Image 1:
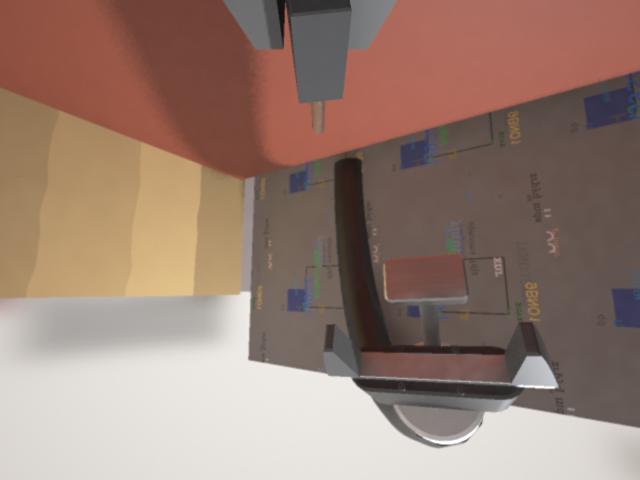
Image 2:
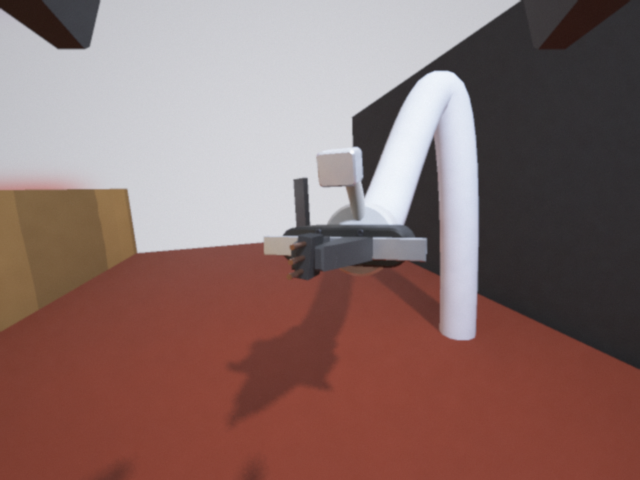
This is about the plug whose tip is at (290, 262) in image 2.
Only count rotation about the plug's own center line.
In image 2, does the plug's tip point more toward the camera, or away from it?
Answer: toward

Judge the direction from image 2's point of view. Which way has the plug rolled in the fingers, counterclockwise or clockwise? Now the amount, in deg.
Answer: clockwise, 7°

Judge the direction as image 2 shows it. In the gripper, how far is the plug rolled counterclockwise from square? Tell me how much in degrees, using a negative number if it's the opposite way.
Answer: -7
